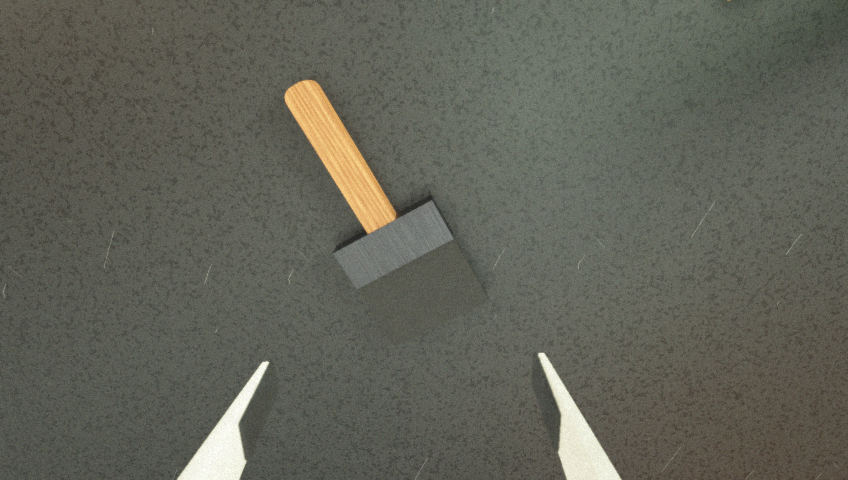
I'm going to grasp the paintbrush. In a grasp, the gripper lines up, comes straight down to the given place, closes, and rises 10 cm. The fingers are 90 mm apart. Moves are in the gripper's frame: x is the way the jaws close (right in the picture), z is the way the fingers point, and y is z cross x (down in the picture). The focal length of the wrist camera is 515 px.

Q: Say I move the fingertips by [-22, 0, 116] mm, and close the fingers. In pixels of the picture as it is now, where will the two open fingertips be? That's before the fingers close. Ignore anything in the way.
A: [292, 258] and [451, 253]

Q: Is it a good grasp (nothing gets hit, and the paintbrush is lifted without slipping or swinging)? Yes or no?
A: No
